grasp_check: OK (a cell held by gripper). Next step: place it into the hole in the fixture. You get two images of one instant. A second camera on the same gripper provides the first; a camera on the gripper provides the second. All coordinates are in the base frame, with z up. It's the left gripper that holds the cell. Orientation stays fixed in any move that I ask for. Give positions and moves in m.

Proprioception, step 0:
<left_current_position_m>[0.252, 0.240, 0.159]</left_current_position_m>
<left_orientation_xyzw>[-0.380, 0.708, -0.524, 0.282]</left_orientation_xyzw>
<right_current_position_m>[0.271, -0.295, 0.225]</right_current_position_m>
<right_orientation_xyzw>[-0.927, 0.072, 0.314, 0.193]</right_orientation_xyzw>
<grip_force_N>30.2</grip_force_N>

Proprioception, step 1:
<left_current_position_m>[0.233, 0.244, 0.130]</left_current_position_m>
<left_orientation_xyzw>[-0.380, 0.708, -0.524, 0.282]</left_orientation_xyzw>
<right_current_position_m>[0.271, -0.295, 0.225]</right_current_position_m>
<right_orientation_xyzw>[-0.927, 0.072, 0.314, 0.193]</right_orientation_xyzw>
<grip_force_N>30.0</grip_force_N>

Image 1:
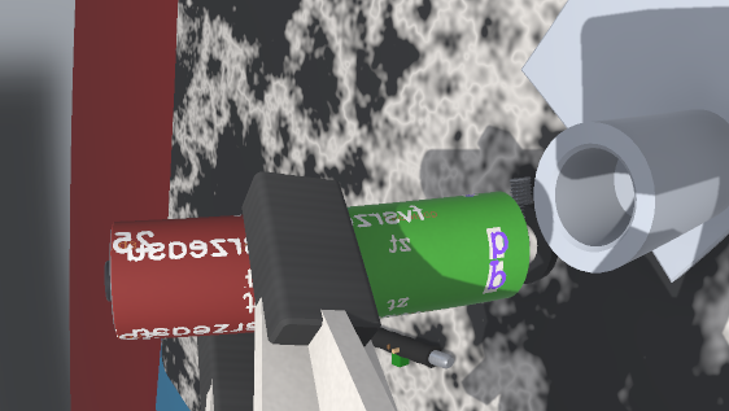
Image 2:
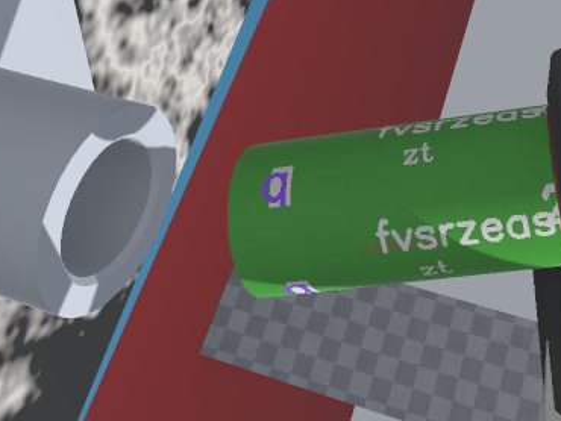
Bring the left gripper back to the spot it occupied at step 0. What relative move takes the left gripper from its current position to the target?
[0.019, -0.004, 0.029]
